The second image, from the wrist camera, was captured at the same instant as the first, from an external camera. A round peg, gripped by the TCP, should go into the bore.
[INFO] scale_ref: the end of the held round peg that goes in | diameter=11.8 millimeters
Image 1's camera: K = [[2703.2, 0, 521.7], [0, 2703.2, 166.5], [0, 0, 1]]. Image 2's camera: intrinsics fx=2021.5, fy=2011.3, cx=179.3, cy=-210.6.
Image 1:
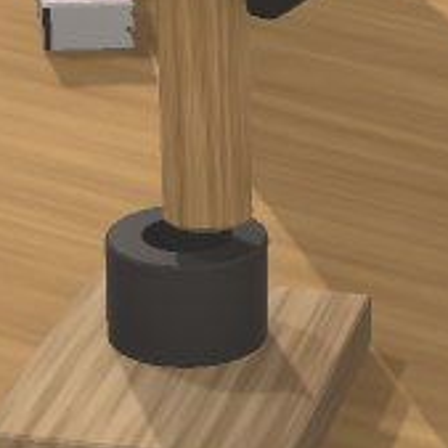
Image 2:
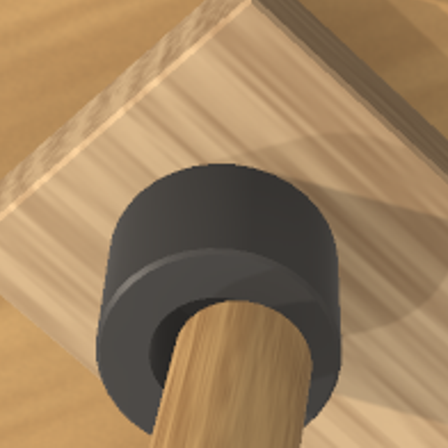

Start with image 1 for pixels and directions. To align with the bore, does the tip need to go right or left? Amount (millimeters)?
3 mm left
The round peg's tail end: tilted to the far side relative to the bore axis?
Yes
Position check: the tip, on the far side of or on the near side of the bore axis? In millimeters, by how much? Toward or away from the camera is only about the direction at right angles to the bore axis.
1 mm to the near side
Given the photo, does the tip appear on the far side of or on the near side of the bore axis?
Near side
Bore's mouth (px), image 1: (187, 234)
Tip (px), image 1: (208, 220)
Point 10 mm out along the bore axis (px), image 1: (186, 164)
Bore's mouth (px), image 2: (218, 356)
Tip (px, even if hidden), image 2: (243, 355)
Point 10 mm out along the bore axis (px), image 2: (214, 429)
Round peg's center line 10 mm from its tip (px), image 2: (229, 426)
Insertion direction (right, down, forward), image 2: [0.05, -0.35, 0.94]
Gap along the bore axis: 2 mm
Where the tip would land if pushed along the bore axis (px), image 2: (244, 338)
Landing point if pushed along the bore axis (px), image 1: (208, 237)
